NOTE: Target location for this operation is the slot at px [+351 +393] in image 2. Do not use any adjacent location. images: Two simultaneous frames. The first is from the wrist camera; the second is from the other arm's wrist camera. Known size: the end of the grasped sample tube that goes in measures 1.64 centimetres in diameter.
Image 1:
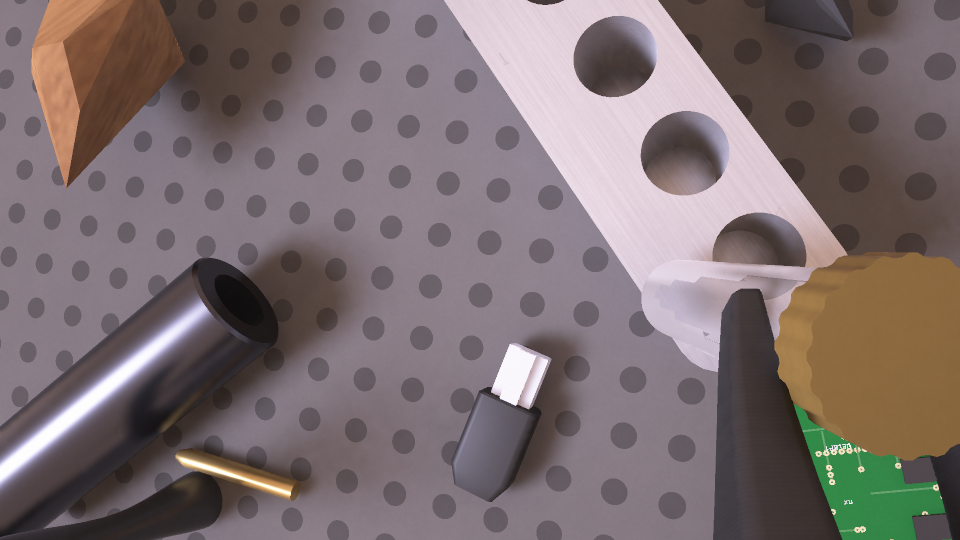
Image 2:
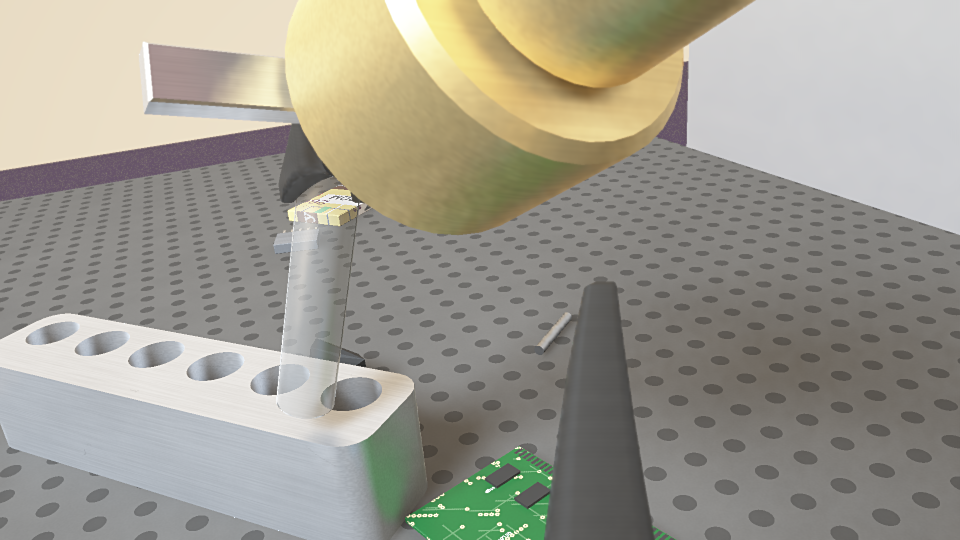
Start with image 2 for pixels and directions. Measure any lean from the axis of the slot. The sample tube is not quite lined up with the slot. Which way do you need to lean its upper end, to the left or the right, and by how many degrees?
To the left, 15°
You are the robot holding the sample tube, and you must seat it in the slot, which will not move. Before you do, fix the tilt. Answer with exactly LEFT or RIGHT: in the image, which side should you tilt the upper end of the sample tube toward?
LEFT
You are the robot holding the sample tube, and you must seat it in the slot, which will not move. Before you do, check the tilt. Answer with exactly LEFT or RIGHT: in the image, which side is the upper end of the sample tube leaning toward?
RIGHT
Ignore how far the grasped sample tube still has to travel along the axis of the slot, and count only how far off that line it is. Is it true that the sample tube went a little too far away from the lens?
No
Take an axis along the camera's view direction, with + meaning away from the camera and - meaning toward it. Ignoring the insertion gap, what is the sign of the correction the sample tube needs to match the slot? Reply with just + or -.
+
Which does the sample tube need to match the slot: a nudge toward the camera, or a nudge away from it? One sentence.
It needs a nudge away from the camera.
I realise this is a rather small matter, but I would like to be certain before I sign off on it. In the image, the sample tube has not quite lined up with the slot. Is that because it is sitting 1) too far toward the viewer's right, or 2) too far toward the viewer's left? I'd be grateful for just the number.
2
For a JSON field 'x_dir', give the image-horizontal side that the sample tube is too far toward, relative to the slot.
left
